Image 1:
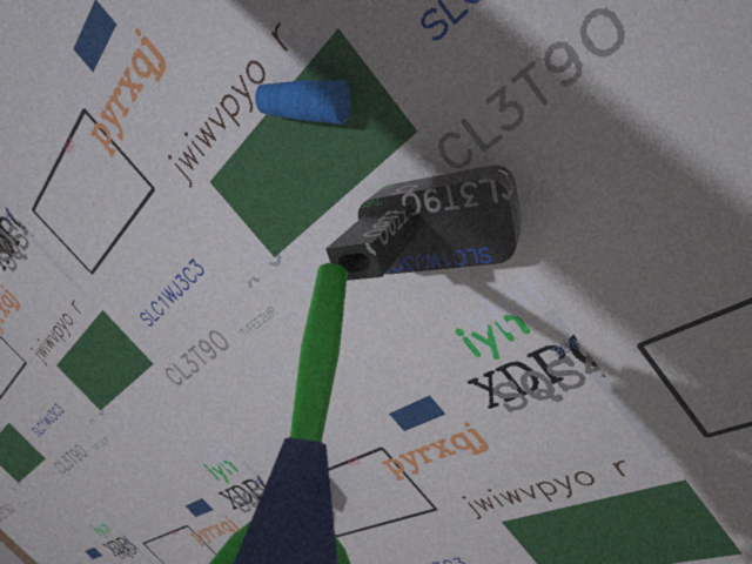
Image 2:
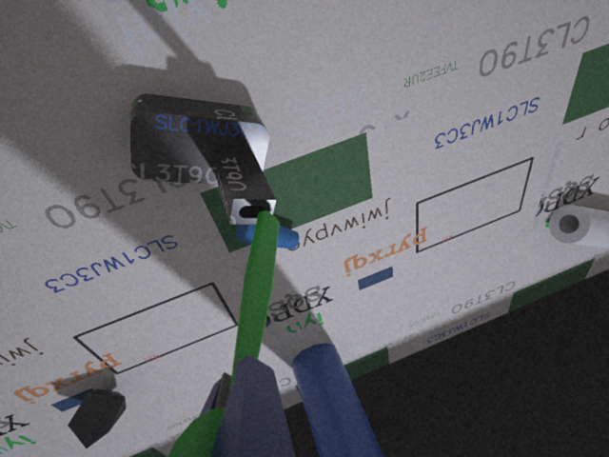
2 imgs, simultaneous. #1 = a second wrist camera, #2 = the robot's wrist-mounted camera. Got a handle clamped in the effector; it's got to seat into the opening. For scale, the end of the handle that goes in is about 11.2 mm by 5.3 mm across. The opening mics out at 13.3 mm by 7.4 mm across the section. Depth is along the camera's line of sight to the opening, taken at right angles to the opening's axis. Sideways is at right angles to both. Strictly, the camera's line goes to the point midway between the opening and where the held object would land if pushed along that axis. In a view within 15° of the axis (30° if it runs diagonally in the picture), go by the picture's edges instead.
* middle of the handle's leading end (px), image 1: (333, 267)
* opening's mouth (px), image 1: (353, 262)
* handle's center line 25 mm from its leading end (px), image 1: (328, 301)
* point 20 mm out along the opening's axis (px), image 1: (330, 286)
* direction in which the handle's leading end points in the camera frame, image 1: [0.00, -0.49, 0.87]
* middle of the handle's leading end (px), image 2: (269, 216)
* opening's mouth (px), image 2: (252, 212)
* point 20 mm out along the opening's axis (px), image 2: (263, 238)
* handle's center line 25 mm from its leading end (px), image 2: (264, 243)
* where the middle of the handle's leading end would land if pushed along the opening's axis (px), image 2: (267, 212)
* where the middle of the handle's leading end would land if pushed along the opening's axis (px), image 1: (336, 264)
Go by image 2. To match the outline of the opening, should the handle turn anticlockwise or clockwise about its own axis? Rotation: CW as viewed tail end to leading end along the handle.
anticlockwise
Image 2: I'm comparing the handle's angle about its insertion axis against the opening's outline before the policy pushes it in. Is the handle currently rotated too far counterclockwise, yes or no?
No.
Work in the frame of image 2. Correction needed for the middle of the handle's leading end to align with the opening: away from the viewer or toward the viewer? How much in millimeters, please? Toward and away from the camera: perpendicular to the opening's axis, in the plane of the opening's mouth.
3.6 mm toward
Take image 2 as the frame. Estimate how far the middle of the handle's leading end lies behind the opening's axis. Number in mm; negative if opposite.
3.6
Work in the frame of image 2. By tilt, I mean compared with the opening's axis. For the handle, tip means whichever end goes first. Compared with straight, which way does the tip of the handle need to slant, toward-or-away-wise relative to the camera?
Toward the camera
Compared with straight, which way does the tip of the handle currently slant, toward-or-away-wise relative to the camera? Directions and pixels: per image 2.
Away from the camera
